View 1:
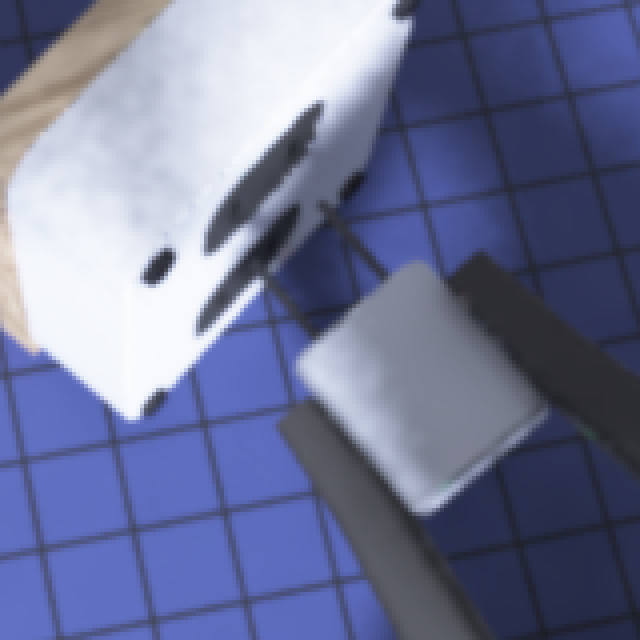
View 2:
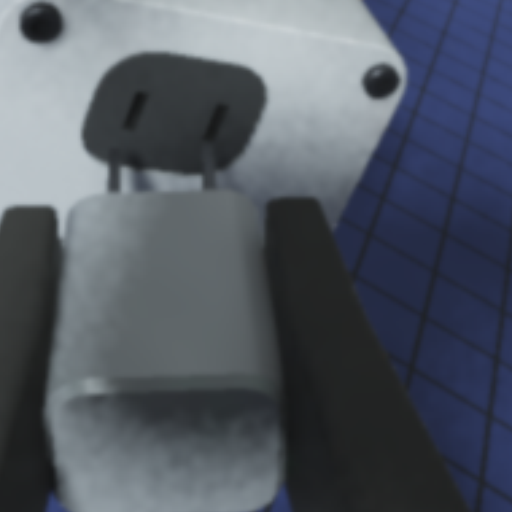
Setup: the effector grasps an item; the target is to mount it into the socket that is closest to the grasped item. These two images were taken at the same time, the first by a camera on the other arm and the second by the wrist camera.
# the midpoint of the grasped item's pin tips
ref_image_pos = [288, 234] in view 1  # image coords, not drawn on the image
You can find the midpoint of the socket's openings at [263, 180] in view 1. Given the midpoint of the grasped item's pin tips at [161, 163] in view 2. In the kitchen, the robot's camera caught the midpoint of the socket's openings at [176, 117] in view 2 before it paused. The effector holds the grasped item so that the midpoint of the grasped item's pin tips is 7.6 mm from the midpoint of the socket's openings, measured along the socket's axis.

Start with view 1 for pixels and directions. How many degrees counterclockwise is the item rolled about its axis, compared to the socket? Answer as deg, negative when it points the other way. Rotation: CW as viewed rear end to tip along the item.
19.9
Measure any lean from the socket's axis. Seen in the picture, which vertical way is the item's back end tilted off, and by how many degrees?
Down, 10.3°
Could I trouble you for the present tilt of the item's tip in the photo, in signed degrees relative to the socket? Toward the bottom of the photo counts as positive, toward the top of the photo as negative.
-10.3°
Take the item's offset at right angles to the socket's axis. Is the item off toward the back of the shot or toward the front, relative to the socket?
Toward the back
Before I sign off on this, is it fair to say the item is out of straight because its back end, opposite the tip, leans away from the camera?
No
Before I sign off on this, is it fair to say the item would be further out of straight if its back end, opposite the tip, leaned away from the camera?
No
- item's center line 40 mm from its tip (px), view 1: [470, 446]
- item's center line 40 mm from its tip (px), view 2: [166, 426]
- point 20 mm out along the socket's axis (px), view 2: [209, 218]
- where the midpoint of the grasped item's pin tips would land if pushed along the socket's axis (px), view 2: [150, 127]
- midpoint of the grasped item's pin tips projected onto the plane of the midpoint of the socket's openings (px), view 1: [248, 202]
